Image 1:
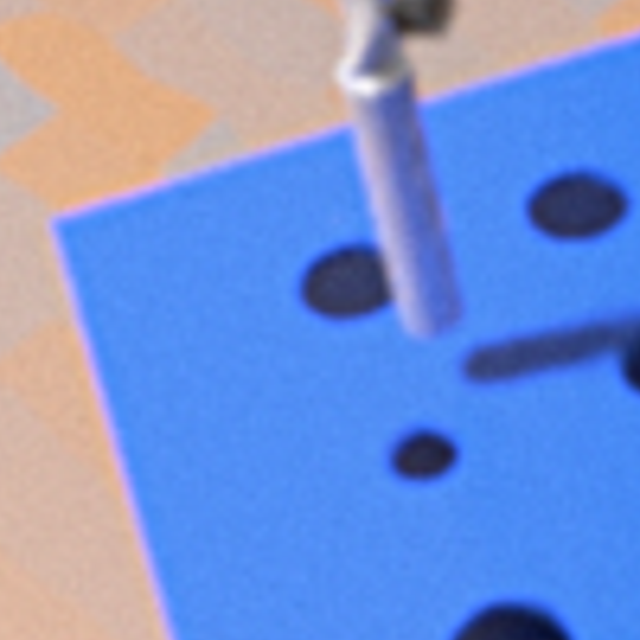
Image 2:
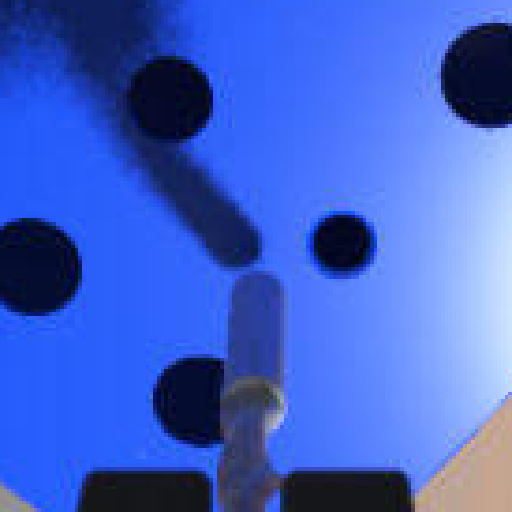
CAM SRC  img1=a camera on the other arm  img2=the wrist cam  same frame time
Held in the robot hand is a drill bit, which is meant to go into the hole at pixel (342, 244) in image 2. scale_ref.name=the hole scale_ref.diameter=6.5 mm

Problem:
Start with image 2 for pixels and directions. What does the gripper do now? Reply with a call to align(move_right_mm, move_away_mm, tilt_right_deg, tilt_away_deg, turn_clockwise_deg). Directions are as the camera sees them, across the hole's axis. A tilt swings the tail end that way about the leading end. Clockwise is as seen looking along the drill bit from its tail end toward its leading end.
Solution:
align(8.9, -2.9, 0, 0, 0)
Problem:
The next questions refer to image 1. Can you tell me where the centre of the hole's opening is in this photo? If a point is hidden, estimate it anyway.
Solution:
(425, 451)
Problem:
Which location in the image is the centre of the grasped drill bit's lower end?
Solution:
(435, 318)
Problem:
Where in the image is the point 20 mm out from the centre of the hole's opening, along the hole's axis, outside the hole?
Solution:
(386, 302)
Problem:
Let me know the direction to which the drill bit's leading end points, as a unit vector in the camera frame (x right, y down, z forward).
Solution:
[0.04, 0.69, 0.72]
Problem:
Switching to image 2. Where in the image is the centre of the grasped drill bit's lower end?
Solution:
(258, 295)
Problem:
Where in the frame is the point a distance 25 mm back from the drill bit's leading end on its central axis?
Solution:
(254, 385)
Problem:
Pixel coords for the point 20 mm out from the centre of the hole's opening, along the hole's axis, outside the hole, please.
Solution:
(346, 308)
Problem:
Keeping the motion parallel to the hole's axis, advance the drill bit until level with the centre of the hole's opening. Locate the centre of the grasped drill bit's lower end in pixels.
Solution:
(259, 271)
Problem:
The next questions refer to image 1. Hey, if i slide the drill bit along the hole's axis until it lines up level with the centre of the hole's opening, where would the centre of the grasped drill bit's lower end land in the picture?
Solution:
(448, 373)
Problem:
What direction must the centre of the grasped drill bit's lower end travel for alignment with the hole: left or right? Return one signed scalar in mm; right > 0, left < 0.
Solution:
-4
